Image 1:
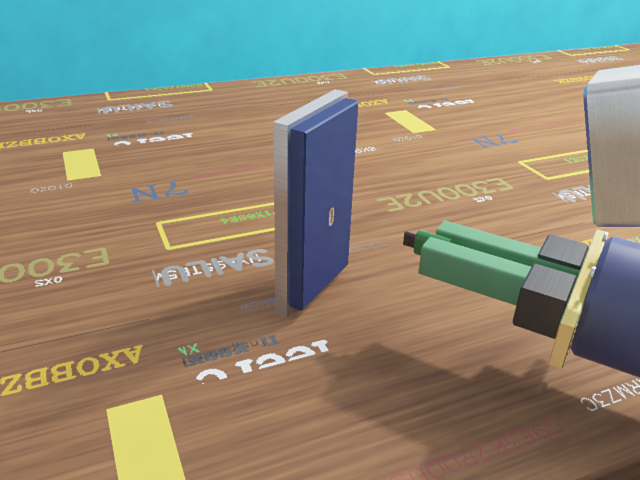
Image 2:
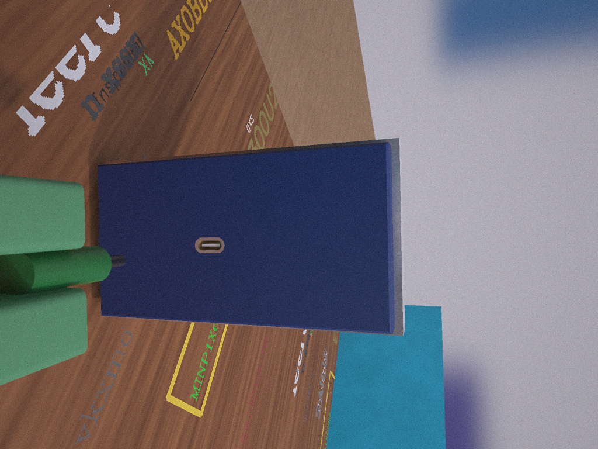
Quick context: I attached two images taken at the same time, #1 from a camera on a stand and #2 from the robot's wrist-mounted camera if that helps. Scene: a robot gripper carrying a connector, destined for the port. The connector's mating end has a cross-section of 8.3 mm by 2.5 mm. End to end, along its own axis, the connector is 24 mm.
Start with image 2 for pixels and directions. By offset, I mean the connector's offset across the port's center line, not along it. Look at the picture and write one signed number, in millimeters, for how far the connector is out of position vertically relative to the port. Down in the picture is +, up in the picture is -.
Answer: +0.8 mm
